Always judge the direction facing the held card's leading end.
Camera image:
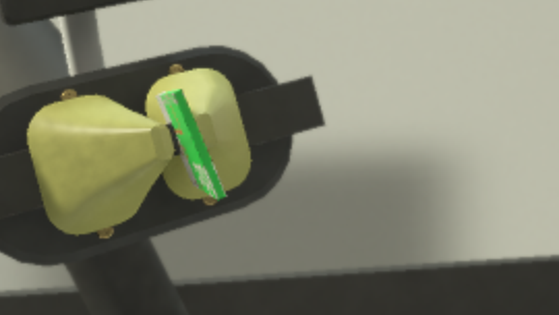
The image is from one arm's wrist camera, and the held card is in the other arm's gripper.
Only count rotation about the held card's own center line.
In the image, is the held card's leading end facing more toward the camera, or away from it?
Toward
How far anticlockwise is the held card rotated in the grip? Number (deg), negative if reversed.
9
